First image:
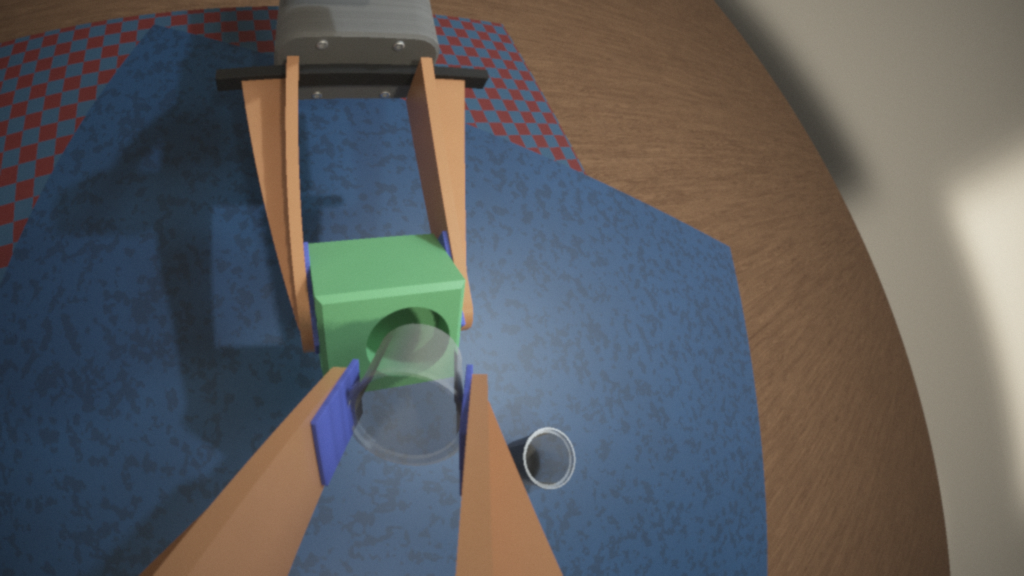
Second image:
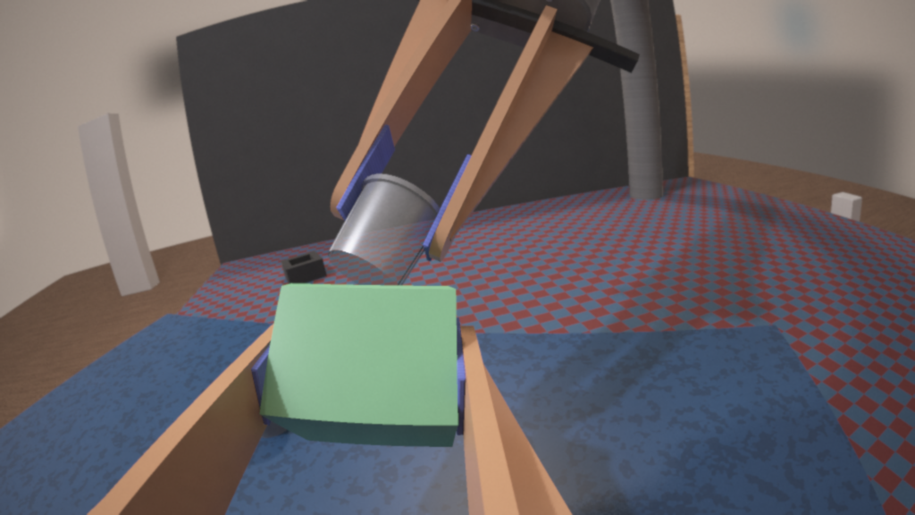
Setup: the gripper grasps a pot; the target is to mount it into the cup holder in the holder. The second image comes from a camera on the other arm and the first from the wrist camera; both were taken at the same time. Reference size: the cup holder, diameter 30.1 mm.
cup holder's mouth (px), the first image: (408, 343)
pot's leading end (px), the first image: (419, 360)
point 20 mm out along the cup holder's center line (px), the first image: (425, 381)
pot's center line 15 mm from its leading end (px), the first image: (413, 389)
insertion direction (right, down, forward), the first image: [-0.42, -0.51, 0.75]
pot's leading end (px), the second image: (362, 274)
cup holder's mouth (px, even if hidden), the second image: (360, 314)
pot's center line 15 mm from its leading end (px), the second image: (383, 238)
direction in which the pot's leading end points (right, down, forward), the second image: [-0.39, 0.81, -0.44]
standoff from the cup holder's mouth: 13.4 mm
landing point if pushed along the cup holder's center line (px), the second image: (358, 310)
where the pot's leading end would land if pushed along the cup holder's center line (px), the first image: (409, 335)
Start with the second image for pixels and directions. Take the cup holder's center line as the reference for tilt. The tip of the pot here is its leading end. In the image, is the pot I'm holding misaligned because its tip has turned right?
No
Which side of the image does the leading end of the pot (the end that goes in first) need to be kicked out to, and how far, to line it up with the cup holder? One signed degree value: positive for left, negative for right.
-22.2°
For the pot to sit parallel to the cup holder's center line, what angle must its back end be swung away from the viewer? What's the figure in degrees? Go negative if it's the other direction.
10.3
